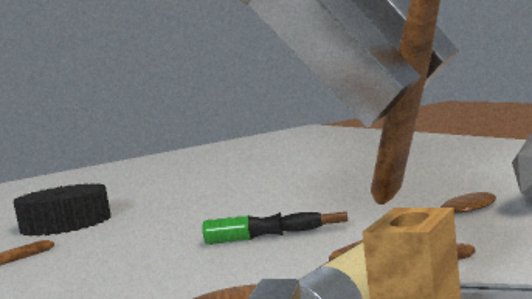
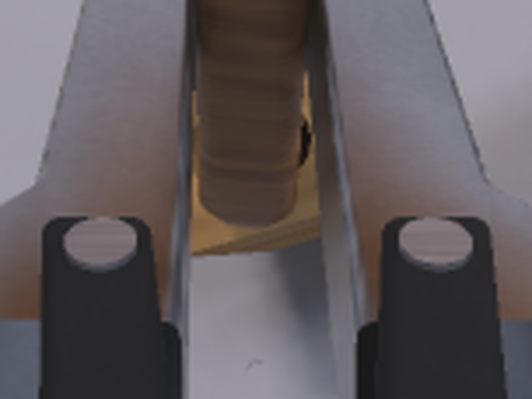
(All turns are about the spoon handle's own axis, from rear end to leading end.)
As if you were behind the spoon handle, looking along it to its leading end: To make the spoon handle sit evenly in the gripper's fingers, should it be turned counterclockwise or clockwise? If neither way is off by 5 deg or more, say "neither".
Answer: counterclockwise
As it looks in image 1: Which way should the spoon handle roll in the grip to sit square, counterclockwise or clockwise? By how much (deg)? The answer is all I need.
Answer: 7 deg counterclockwise
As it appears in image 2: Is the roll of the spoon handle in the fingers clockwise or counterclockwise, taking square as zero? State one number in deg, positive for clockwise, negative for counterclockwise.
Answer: +7
